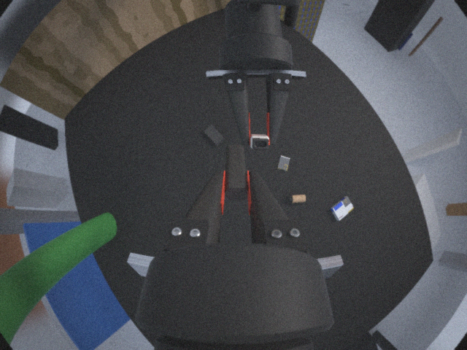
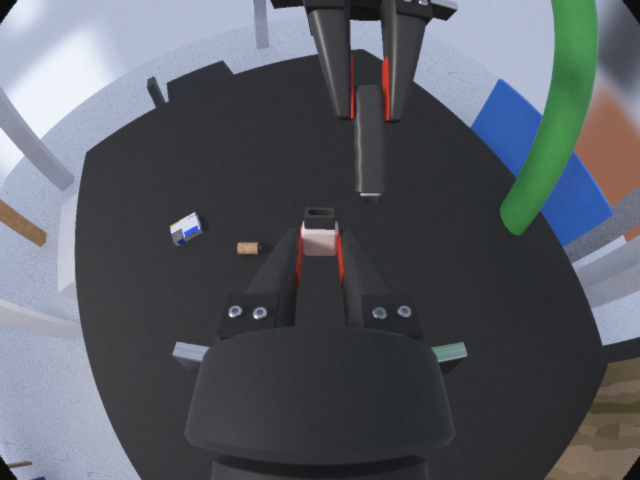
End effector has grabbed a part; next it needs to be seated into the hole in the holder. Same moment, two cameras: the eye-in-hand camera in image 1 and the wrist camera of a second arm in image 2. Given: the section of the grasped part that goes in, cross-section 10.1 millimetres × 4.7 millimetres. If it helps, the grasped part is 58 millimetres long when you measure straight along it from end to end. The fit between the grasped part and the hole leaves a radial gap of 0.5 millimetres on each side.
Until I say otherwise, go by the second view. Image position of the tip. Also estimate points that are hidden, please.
(370, 203)

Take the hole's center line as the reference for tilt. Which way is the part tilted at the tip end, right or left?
Right

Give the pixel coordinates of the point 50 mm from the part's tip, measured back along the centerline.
(368, 103)

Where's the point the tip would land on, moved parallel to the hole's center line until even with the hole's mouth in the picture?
(369, 210)

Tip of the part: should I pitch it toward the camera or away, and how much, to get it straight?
Away, 20°

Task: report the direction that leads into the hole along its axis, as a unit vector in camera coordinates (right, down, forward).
[0.00, 0.81, 0.59]

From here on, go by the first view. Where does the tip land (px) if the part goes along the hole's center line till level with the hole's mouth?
(234, 146)

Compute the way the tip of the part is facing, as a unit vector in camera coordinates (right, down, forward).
[-0.02, -0.66, 0.75]

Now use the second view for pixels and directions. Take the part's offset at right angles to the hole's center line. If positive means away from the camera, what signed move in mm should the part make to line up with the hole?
-5 mm

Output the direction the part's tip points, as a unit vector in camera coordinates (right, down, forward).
[0.03, 0.96, 0.27]

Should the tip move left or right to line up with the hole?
left

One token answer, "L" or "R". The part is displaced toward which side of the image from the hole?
R

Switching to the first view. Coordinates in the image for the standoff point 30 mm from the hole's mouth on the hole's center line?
(265, 151)

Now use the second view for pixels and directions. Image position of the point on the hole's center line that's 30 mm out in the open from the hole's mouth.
(320, 151)

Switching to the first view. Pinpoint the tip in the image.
(234, 147)

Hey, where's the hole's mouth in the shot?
(260, 144)

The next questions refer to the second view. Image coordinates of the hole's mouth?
(320, 211)

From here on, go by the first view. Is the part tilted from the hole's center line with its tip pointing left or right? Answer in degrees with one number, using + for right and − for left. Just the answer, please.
-3

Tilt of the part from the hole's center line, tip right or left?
left
